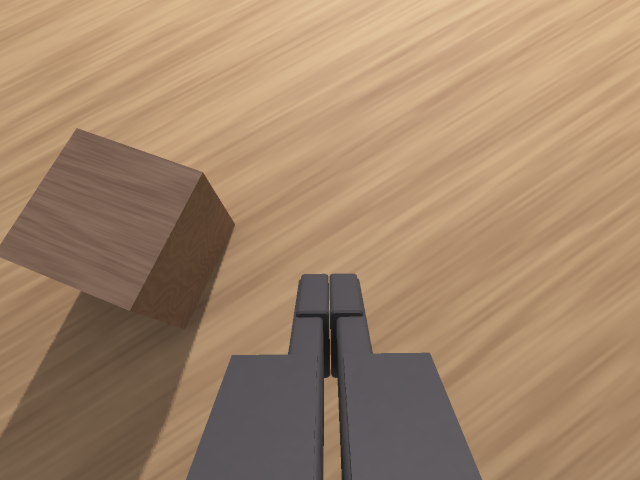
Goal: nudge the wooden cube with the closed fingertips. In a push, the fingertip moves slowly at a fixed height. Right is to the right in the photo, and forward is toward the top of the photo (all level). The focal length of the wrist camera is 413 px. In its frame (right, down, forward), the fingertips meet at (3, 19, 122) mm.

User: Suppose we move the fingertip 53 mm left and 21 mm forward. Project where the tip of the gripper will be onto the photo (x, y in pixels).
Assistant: (159, 237)

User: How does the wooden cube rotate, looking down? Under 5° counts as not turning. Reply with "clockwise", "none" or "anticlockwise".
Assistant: none

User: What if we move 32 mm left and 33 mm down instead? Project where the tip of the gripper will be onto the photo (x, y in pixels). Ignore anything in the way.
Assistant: (244, 318)
